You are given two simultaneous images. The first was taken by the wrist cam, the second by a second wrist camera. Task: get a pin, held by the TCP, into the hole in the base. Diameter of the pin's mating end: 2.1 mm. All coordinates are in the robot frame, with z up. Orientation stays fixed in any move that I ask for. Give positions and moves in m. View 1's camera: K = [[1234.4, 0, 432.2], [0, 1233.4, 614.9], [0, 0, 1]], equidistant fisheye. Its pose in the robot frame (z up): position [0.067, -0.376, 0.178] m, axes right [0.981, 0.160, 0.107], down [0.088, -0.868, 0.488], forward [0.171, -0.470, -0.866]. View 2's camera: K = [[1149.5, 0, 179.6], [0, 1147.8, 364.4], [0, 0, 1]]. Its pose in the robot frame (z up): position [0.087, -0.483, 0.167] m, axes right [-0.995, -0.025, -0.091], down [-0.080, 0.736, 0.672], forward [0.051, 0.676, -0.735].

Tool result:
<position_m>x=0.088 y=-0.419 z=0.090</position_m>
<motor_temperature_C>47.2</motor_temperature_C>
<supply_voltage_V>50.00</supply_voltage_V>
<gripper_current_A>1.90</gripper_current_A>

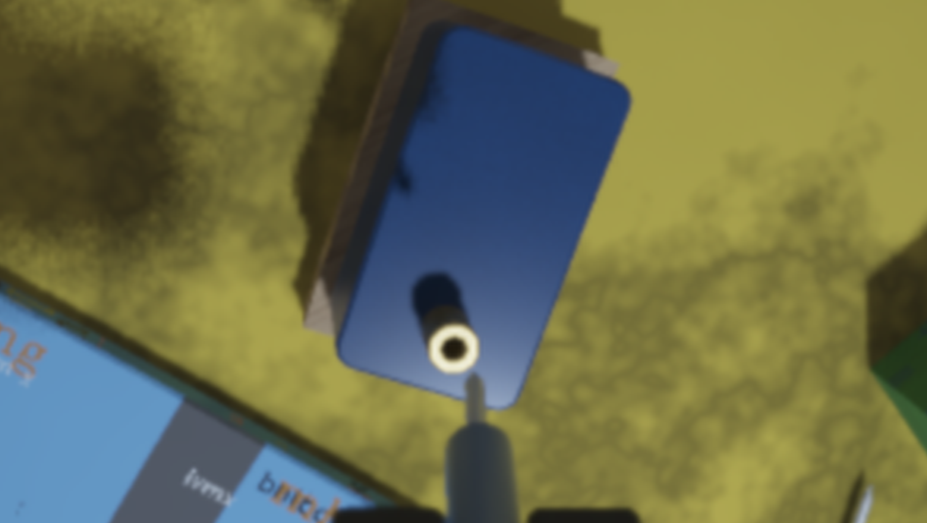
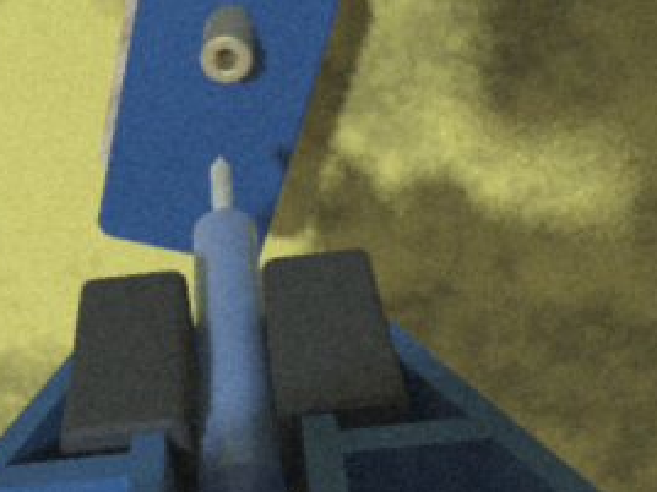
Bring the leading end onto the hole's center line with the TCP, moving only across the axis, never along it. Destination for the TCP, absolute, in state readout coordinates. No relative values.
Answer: x=0.089 y=-0.422 z=0.090
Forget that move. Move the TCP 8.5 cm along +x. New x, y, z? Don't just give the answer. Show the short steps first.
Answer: Now at x=0.088 y=-0.419 z=0.090
Move by x=0.085 y=0.000 z=0.000
x: 0.088 + 0.085 = 0.173
y: -0.419 + 0.000 = -0.419
z: 0.090 + 0.000 = 0.090
Final answer: x=0.173 y=-0.419 z=0.090
